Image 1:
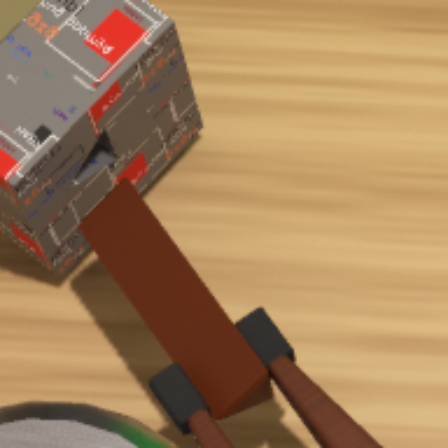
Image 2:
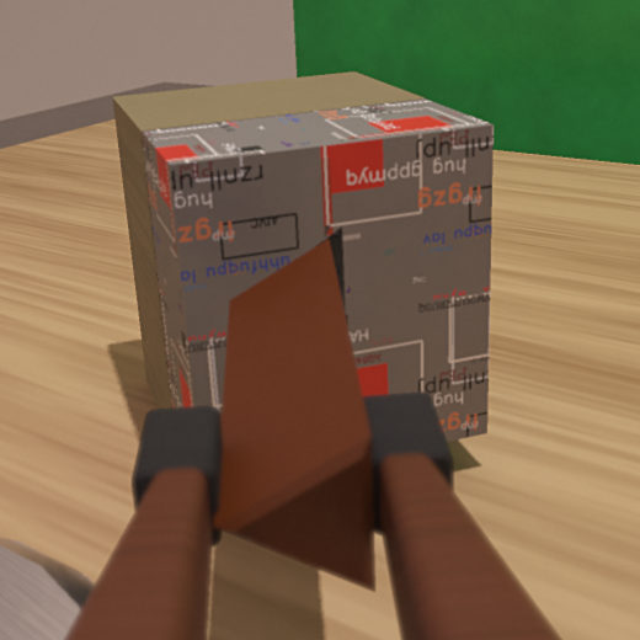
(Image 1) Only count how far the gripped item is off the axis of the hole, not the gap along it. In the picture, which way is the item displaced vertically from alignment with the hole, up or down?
Down
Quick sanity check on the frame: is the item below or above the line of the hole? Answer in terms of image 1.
Below
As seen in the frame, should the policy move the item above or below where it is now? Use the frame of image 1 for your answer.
Above
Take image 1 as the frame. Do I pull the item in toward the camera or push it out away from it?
Push it out away from the camera, 5.7 mm.
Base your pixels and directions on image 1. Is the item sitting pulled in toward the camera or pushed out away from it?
Pulled in toward the camera, 5.7 mm.
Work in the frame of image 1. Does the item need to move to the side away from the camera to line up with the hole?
Yes
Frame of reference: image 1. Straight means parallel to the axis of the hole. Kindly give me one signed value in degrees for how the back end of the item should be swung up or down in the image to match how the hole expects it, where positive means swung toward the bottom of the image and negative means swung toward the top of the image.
-15°
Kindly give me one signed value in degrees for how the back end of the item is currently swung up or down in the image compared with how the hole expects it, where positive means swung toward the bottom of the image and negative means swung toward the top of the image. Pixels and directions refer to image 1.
+15°
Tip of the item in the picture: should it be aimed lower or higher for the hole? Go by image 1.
lower
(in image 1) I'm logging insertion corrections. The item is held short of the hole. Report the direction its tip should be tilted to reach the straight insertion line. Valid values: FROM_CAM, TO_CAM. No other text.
TO_CAM
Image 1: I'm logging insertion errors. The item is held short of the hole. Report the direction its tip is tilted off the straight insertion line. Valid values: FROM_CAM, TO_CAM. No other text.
FROM_CAM
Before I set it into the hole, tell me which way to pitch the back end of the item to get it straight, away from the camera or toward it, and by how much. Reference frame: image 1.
Away from the camera by 3°
